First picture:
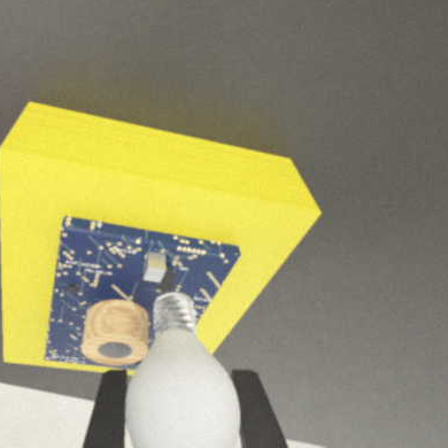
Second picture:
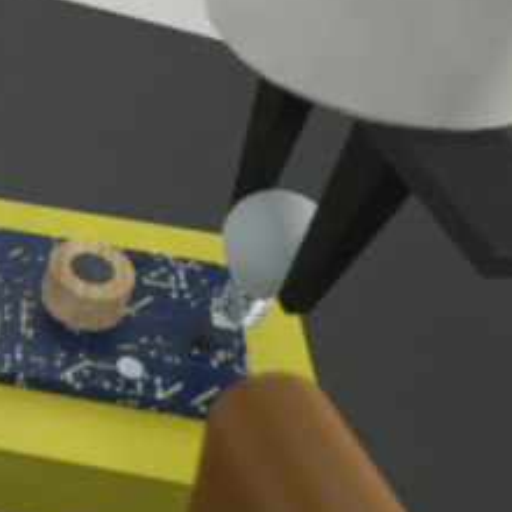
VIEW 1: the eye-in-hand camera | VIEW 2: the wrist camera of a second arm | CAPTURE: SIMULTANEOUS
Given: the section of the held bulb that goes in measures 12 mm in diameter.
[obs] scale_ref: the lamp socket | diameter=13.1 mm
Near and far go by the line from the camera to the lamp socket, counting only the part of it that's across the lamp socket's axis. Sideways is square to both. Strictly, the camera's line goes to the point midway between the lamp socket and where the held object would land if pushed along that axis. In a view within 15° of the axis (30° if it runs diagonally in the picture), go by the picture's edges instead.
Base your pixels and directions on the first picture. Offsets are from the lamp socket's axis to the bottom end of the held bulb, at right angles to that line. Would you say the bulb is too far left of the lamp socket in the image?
No
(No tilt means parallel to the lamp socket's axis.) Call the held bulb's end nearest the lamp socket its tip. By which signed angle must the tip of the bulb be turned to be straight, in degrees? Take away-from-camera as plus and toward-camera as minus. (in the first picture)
-2.1°
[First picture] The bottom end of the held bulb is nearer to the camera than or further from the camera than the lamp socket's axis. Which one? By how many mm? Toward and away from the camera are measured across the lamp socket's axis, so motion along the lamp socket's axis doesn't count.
36 mm nearer
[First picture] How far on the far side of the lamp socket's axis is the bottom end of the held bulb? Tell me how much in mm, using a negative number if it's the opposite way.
-36
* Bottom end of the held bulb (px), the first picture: (173, 303)
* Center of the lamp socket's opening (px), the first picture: (114, 350)
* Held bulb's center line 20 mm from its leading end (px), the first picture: (178, 373)
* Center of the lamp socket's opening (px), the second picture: (92, 268)
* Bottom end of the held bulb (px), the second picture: (239, 312)
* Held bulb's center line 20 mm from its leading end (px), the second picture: (266, 261)
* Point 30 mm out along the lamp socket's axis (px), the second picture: (115, 190)
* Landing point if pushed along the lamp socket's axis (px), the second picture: (236, 318)
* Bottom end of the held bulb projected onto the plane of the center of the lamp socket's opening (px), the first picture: (172, 295)
